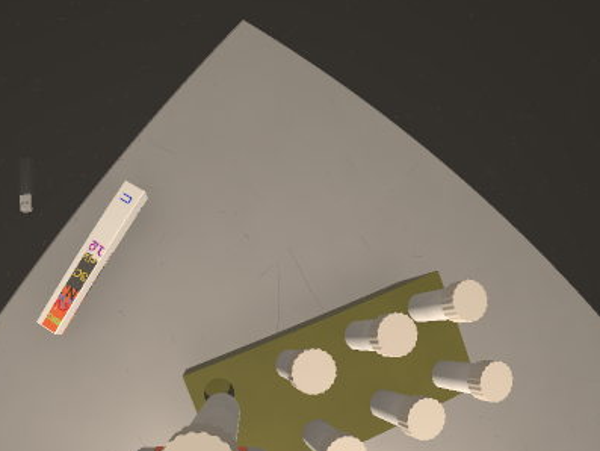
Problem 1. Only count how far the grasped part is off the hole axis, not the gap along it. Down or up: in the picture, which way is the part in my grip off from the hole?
down

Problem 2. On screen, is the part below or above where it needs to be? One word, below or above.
below

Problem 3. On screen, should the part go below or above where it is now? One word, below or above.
above

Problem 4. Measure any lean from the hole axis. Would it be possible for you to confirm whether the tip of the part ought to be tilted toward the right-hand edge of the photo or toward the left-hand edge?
It ought to be tilted toward the left-hand edge.
